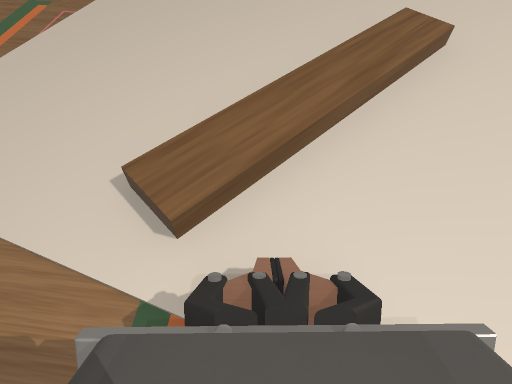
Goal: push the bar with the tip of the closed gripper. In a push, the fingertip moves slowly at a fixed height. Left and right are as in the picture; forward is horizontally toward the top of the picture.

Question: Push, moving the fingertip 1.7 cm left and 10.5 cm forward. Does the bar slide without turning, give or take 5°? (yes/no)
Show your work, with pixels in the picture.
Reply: The push goes from [273, 283] to [240, 118].
In the picture, it goes mostly up.
The center of mass is at [323, 90].
The push's line passes left of the center of mass.
Pushing up, left of the center of mass, turns it clockwise.
Answer: no
